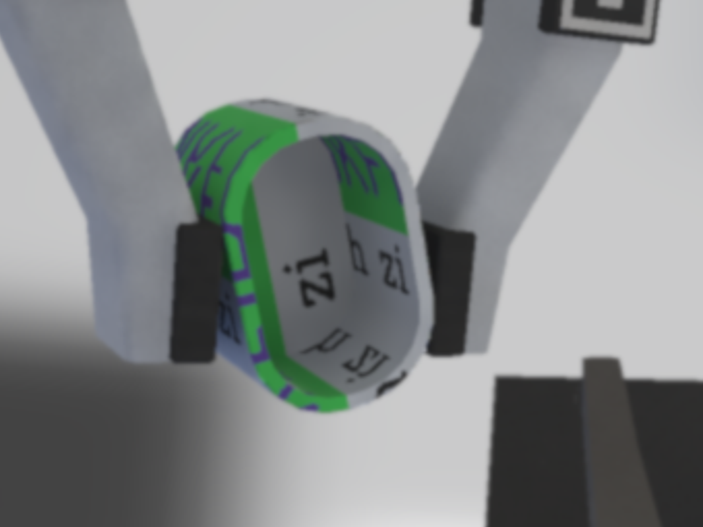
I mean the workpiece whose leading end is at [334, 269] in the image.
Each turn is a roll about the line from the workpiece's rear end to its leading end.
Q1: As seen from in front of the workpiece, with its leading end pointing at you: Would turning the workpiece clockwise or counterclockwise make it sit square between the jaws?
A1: Clockwise
